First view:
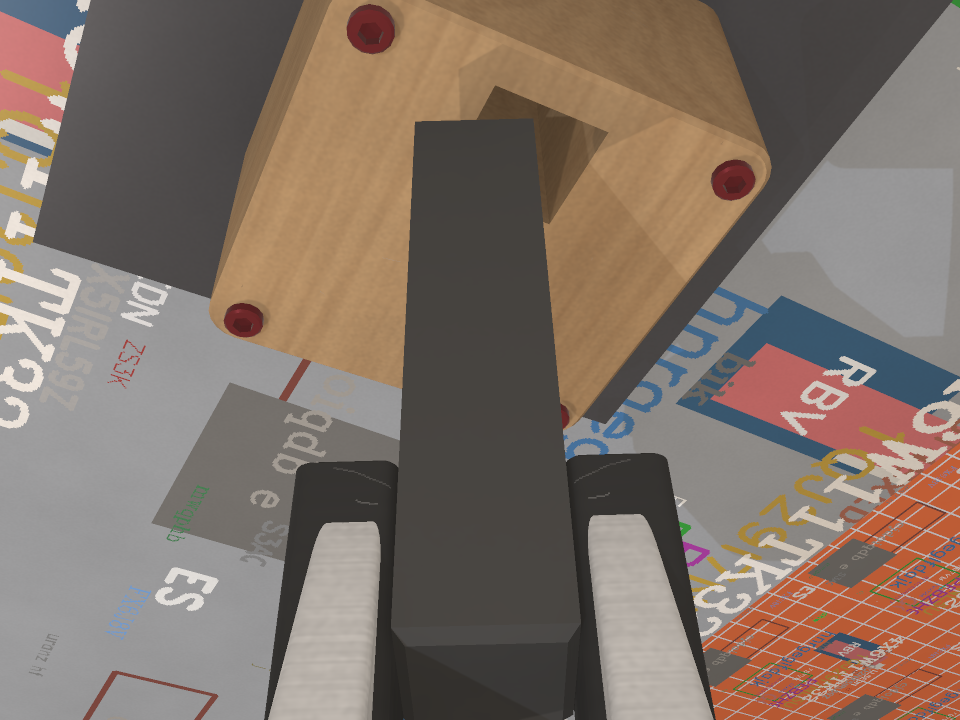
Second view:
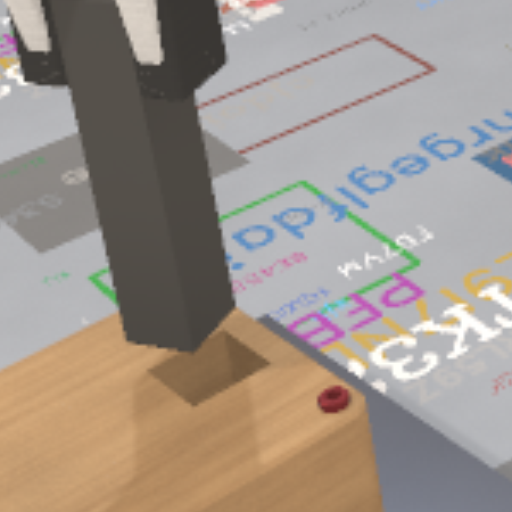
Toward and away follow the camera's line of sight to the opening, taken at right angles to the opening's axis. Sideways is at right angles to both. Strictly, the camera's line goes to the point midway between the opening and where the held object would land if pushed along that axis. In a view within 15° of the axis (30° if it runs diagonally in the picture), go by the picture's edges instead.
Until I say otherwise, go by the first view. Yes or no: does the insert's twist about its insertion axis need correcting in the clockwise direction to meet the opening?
Yes
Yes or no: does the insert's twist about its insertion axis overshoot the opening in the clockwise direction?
No
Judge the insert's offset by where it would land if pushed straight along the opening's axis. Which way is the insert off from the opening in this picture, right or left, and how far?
Left, 6.4 mm
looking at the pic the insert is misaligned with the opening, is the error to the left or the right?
to the left
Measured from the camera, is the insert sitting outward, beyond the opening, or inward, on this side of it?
Inward
